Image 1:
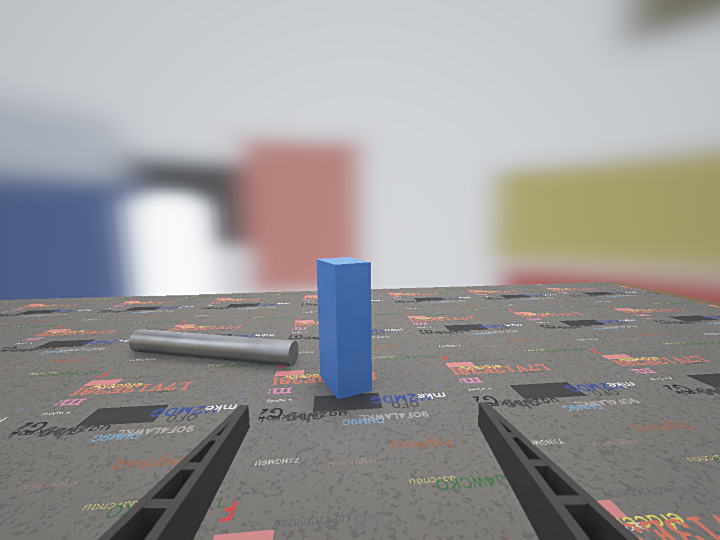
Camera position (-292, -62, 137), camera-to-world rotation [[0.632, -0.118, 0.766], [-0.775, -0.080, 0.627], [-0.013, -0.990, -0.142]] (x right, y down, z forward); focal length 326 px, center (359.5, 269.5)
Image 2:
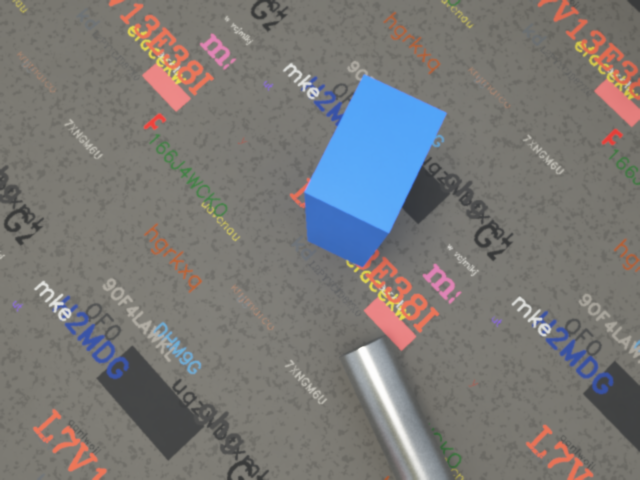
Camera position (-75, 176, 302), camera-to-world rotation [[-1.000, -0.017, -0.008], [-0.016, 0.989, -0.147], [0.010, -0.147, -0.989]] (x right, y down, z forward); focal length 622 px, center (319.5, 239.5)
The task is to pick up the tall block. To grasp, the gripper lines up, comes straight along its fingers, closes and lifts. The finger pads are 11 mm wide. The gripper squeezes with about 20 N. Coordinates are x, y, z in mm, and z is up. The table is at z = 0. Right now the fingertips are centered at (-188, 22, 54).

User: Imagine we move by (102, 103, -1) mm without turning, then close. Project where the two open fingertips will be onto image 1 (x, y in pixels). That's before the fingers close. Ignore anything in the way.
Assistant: (287, 321) and (402, 320)

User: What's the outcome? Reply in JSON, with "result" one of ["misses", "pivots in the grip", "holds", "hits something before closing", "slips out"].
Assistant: {"result": "holds"}

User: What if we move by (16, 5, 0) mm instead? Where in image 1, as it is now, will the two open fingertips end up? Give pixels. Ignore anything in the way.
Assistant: (273, 396) and (479, 394)

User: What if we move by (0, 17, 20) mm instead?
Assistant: (225, 363) and (442, 360)
